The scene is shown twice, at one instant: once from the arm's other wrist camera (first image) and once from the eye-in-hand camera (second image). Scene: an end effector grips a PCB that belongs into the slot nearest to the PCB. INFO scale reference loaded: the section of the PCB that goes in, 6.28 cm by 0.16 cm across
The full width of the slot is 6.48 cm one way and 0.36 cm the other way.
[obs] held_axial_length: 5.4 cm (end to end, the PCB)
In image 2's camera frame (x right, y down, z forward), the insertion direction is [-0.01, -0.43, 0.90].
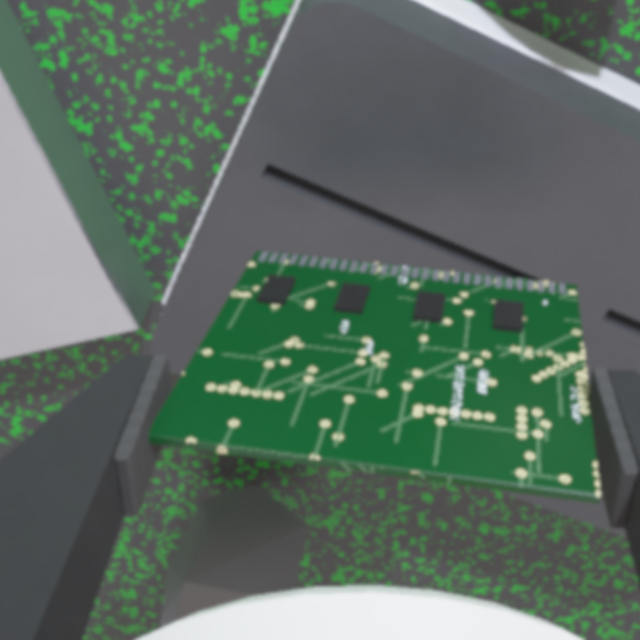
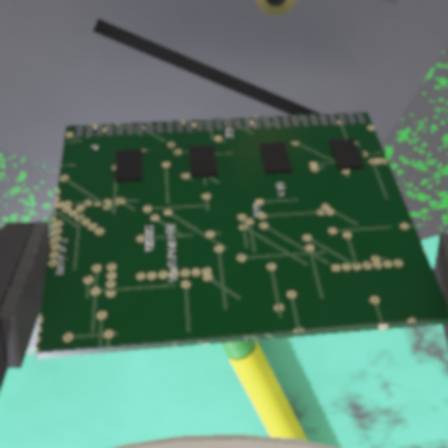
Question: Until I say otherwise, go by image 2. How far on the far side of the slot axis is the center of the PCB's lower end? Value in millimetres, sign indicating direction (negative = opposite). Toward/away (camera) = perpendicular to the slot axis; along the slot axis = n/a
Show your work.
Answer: Image 2: leading end at (220, 121), slot at (229, 82)
Image 1: leading end at (413, 270), slot at (406, 230)
Let g be the gap along the axis, d the offset away from image 2's camera, and s the offset to the right in image 2
s ≈ -1.4 mm
In image 2 it looks 8.2 mm out along the axis: 0.48 g + 0.88 d + 0.01 s = 8.2
In image 1 it looks 7.8 mm out along the axis: 0.55 g - 0.83 d - 0.06 s = 7.8
Solving: g = 15.4 mm, d = 0.9 mm
Answer: 0.9

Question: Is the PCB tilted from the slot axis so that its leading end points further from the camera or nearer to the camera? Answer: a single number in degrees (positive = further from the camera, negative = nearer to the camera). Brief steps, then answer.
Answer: Leading end at (220, 121)
50 mm back along its center line: (248, 318)
If it were straight, that would be at (207, 296)
The difference has a component of 22.6 px further from the camera
At about 4.96 px/mm, that's 22.6 / 4.96 = 4.6 mm
Its tail end leans asin(4.6 / 50) = 5° that way, so its leading end points nearer to the camera
Answer: -5

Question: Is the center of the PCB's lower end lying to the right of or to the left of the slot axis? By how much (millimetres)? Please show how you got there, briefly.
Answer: Leading end at (220, 121), slot at (229, 82)
Gap along the axis ≈ 15.4 mm
Pushed straight in, it lands at (223, 85)
Its miss has a component of 6.4 px to the left
Scale that way ≈ 4.42 px/mm
Offset = 6.4 / 4.42 = 1.4 mm
Answer: 1.4 mm left

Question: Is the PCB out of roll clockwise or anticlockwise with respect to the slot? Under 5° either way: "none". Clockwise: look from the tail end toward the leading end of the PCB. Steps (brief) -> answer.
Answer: Across its leading end, its midline runs from (71, 127) to (362, 114)
Matched to the slot, that would run from (80, 76) to (344, 160)
So it's rolled about 24° anticlockwise
Answer: anticlockwise

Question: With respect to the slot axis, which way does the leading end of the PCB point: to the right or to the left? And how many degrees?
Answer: 7° left

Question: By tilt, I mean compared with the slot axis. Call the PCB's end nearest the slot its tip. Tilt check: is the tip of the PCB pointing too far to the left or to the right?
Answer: left
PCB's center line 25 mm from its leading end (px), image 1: (395, 345)
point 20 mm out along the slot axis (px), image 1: (405, 288)
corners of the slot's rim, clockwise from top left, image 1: (267, 163), (542, 280), (534, 291), (260, 176)
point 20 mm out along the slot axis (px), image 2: (227, 129)
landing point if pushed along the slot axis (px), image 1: (413, 226)

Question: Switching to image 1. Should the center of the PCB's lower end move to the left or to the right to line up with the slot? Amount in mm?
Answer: 1.5 mm left
